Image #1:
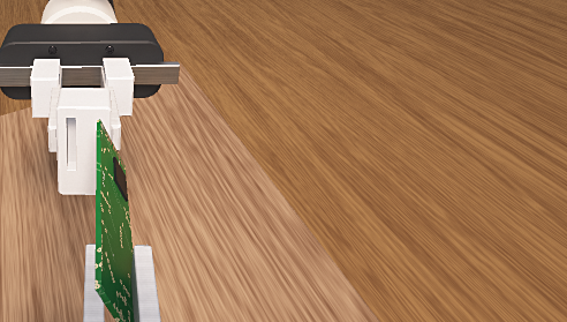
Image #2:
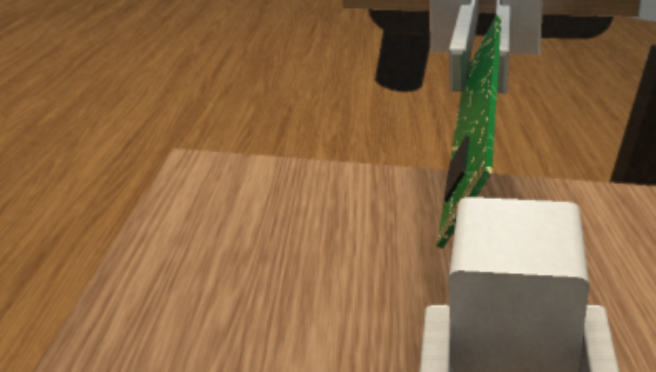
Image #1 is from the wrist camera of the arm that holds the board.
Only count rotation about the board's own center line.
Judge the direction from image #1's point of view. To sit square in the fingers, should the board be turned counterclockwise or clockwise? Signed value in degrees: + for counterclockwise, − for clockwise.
-25.4

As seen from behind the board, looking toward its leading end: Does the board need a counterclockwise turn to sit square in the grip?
No

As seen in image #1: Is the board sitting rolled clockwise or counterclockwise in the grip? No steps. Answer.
Counterclockwise

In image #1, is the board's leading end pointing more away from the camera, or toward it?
Away
